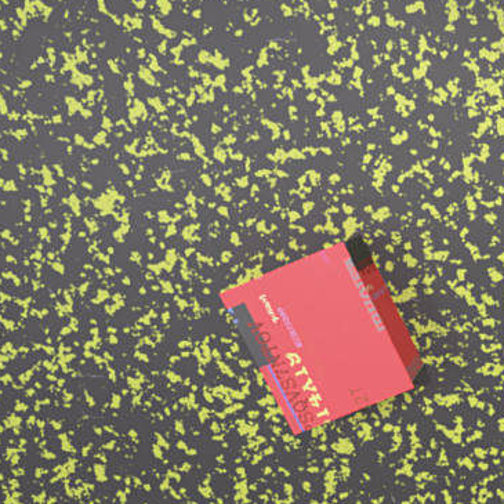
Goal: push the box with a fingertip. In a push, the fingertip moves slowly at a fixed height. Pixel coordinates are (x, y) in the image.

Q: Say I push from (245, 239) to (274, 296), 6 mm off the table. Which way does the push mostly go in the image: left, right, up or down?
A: down

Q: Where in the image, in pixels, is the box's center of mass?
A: (328, 333)

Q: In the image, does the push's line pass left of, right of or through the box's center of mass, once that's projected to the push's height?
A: Left of it

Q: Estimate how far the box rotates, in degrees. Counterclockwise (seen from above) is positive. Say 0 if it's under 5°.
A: 10
